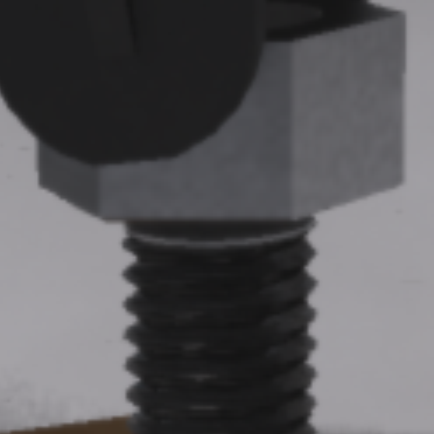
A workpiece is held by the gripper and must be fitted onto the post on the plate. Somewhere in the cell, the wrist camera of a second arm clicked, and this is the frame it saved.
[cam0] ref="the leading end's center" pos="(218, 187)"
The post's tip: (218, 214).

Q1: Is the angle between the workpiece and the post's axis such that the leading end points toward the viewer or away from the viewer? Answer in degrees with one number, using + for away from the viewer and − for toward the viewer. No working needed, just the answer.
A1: 0
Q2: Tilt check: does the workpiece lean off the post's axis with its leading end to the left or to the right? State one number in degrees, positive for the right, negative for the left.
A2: 0
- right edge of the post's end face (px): (308, 211)
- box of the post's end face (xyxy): [129, 195, 308, 234]
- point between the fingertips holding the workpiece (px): (202, 122)
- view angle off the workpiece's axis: 78 deg
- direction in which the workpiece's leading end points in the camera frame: [0.06, 0.93, 0.37]
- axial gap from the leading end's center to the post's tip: 2.2 mm
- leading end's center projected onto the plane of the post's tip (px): (218, 214)
